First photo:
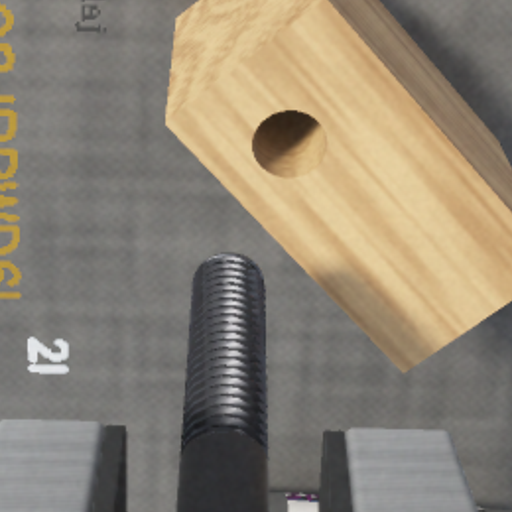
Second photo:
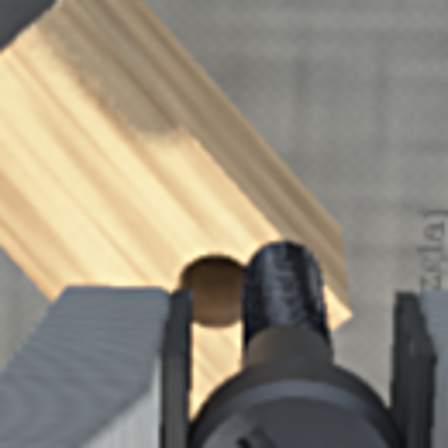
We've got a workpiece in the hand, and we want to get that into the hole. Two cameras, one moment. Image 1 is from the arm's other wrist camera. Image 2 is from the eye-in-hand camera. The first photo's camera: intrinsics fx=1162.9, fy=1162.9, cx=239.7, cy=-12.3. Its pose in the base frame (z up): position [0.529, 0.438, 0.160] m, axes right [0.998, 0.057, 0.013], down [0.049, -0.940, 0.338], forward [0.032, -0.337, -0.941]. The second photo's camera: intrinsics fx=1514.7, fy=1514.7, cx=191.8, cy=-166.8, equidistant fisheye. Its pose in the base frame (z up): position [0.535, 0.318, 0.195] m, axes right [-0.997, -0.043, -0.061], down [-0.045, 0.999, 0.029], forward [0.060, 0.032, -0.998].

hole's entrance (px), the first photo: [289, 144]
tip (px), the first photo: [228, 281]
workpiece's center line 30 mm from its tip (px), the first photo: [223, 494]
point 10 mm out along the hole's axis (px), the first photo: [294, 185]
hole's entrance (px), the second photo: [216, 291]
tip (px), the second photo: [282, 276]
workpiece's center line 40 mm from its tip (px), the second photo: [291, 429]
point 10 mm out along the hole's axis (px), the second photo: [211, 322]
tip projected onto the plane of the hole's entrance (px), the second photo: [283, 226]
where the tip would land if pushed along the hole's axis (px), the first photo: [228, 200]
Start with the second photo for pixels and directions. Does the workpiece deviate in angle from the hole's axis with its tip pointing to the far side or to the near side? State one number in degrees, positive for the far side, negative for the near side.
+2
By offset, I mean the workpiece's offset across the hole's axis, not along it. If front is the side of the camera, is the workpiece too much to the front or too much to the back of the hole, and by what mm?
Too much to the front, 8.2 mm.
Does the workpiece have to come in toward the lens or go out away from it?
out
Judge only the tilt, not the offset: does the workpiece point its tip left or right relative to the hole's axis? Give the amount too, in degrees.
left, 1°
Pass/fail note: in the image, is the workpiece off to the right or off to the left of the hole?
Off to the right
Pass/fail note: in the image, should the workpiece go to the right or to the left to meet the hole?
To the left
